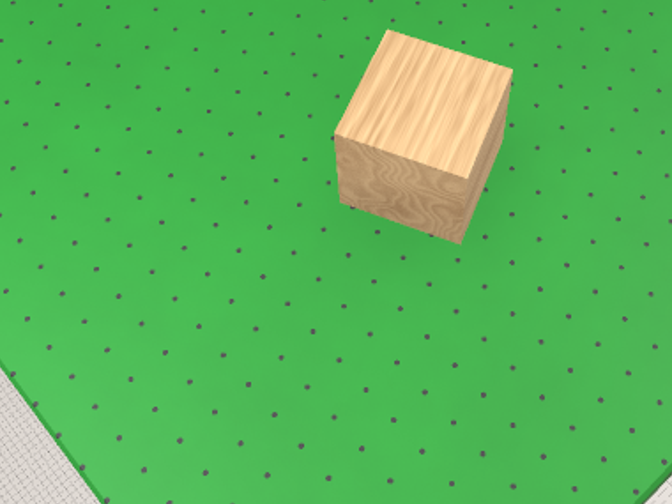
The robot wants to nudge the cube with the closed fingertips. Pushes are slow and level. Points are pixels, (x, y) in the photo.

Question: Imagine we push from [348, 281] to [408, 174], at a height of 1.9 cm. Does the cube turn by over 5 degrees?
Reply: No
